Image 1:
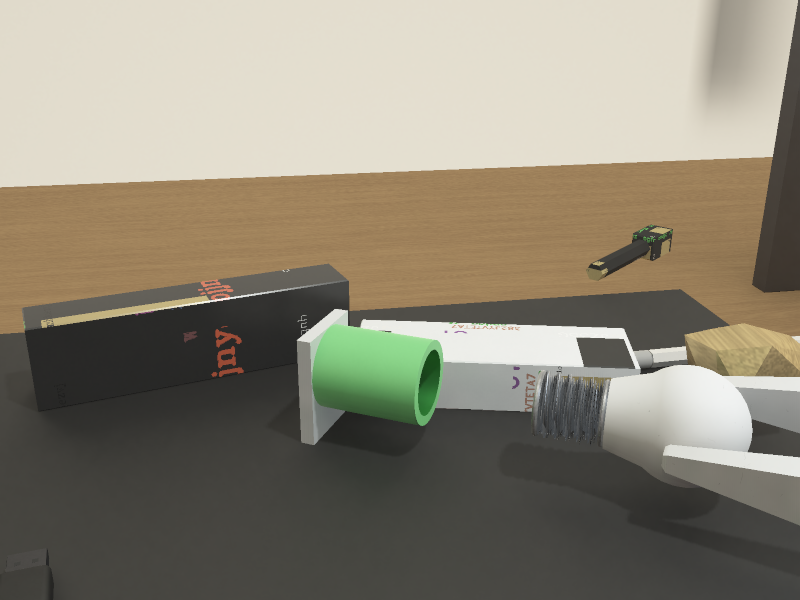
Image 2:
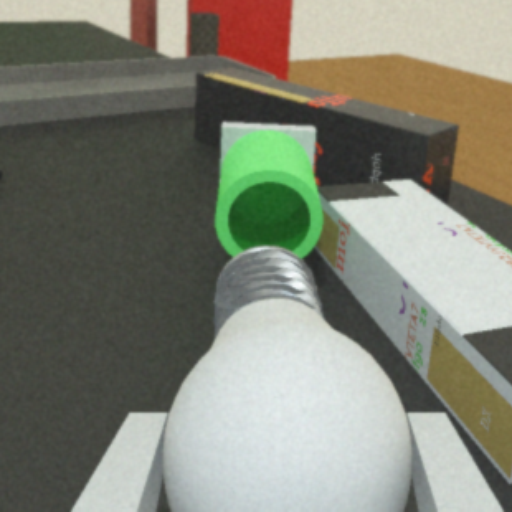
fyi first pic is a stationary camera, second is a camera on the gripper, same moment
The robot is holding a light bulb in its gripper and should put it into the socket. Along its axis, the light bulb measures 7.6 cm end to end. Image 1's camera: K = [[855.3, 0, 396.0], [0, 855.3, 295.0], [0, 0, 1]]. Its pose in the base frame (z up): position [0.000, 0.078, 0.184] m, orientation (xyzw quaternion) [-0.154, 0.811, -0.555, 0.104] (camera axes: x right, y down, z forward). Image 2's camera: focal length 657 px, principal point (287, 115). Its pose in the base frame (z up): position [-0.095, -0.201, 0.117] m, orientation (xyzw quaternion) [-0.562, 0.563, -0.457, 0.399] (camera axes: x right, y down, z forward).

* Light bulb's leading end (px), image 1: (536, 402)
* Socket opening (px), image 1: (429, 382)
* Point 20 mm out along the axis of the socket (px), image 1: (478, 391)
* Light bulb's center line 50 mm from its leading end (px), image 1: (675, 424)
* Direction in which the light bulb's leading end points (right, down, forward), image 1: [-0.95, -0.12, 0.29]
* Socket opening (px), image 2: (269, 220)
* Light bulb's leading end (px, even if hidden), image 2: (264, 288)
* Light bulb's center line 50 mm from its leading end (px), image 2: (285, 432)
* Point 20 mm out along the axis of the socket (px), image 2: (271, 249)
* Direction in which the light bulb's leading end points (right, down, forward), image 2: [-0.11, -0.27, 0.96]
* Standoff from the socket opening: 43.6 mm
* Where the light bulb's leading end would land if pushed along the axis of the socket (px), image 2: (262, 217)
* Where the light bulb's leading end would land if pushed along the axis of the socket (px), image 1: (427, 383)
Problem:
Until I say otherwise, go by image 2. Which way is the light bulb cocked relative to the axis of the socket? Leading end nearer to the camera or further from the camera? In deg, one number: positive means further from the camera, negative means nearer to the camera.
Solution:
-1
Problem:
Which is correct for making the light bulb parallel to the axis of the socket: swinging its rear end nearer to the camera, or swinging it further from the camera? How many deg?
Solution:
Nearer, 1 deg
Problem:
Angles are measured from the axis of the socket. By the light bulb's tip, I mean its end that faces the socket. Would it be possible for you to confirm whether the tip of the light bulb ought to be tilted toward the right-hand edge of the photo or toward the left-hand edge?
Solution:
It ought to be tilted toward the right-hand edge.
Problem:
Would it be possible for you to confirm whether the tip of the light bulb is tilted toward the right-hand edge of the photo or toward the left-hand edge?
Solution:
It is tilted toward the left-hand edge.
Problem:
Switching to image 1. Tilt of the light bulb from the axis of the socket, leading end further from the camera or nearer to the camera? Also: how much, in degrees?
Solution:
Nearer, 3 deg
